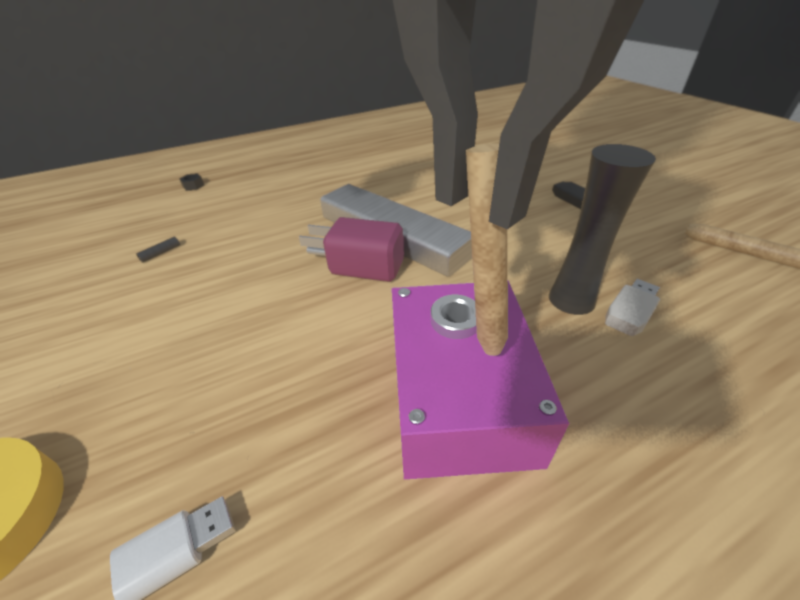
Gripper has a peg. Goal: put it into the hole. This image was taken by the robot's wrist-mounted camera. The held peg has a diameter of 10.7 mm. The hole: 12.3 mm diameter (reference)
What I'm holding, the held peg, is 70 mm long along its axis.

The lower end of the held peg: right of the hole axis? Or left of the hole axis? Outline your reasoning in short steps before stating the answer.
Tip at (492, 350), hole at (456, 310)
Gap along the axis ≈ 0.8 mm
Pushed straight in, it lands at (492, 351)
Its miss has a component of 41.1 px right
Scale that way ≈ 2.67 px/mm
Offset = 41.1 / 2.67 = 15.4 mm
Answer: Right

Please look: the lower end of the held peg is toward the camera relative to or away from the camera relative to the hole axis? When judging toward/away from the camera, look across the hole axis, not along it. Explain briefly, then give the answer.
Tip at (492, 350), hole at (456, 310)
Gap along the axis ≈ 0.8 mm
Pushed straight in, it lands at (492, 351)
Its miss has a component of 35.2 px toward the camera
Scale that way ≈ 1.88 px/mm
Offset = 35.2 / 1.88 = 18.7 mm
Answer: Toward

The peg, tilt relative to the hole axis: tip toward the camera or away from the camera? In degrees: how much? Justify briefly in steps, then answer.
If it were straight, the peg would be seen about 42° from end-on
It's seen about 51° from end-on
Its tail end leans 51 - 42 = 9° away from the camera, so its tip points toward the camera
Answer: Toward, 9 degrees

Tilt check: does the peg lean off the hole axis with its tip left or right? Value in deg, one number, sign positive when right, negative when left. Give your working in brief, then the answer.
Tip at (492, 350)
50 mm back along its center line: (488, 217)
If it were straight, that would be at (516, 230)
The difference has a component of 28.4 px left
At about 3.61 px/mm, that's 28.4 / 3.61 = 7.9 mm
Its tail end leans asin(7.9 / 50) = 9° that way, so its tip points right
Answer: 9
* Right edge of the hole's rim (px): (471, 312)
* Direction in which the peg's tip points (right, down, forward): [0.15, 0.85, 0.51]
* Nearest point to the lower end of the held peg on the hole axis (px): (456, 309)
